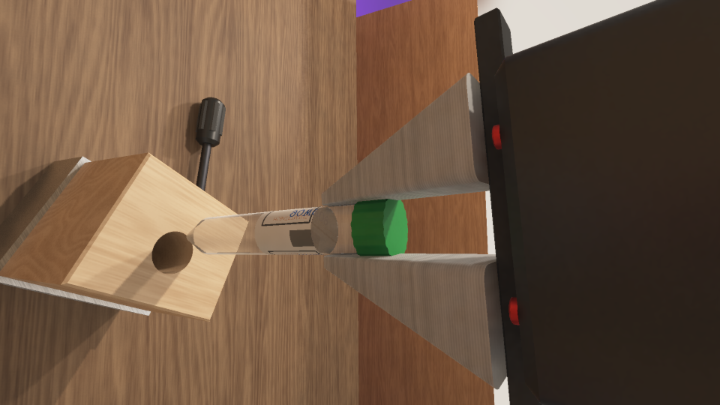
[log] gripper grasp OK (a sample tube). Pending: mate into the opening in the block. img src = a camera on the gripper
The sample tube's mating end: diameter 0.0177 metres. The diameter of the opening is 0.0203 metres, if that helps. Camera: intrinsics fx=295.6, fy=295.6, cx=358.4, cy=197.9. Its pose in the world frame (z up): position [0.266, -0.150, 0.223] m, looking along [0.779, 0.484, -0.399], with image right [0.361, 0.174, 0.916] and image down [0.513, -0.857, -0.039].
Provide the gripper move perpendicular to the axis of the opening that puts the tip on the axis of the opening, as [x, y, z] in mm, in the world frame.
[-2.7, -9.5, 0.0]
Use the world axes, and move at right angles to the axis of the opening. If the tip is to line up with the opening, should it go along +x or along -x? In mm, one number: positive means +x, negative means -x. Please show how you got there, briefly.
Move down in the image ≈ 7.9 mm, along [0.36, -0.93, 0.00]
Move farther from the camera ≈ -5.9 mm, along [0.93, 0.36, 0.00]
x: 7.9 × 0.36 + -5.9 × 0.93 = -2.6 mm
=> -2.6
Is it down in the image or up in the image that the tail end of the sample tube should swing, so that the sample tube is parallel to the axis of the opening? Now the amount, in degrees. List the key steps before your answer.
Tip at (190, 236)
50 mm back along its center line: (263, 233)
If it were straight, that would be at (270, 238)
The difference has a component of 4.3 px up in the image
At about 2.36 px/mm, that's 4.3 / 2.36 = 1.8 mm
Its tail end leans asin(1.8 / 50) = 2° that way, so its tip points down in the image
=> 2° down
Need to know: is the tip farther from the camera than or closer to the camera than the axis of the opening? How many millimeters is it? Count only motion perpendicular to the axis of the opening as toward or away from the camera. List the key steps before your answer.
Tip at (190, 236), opening at (173, 252)
Gap along the axis ≈ 2.6 mm
Pushed straight in, it lands at (187, 236)
Its miss has a component of 11.3 px farther from the camera
Scale that way ≈ 1.91 px/mm
Offset = 11.3 / 1.91 = 5.9 mm
=> 5.9 mm farther
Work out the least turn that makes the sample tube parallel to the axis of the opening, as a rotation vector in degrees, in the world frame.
[0, 5, 0]
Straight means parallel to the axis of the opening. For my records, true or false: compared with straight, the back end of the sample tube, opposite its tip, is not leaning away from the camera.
True
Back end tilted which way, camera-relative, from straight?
Toward the camera.
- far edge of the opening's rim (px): (192, 252)
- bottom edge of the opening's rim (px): (170, 274)
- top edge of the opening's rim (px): (176, 231)
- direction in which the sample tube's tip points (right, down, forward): [-0.88, 0.09, 0.47]
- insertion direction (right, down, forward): [-0.92, 0.04, 0.40]
